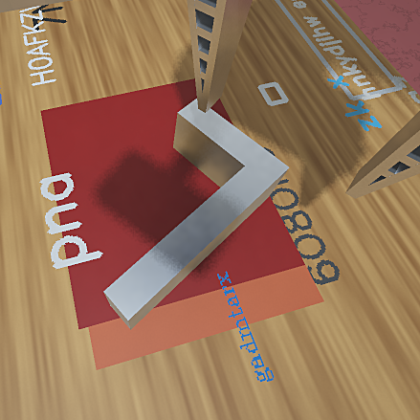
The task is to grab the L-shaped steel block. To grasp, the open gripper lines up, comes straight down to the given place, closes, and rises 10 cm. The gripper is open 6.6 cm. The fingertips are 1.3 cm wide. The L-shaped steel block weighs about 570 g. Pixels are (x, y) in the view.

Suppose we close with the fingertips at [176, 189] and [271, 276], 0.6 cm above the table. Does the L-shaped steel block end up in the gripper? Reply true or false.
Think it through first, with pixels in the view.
Way in: clear.
The fingers overlap it by 2.6 cm from their tips.
Width at the pads: 1.4 cm
Once gripped, the pads press on it head-on.
Weight: about 570 g
Center of mass: [204, 206], 0.9 cm horizontally from the middle of where it's gripped
The pads can hold that.
Answer: true
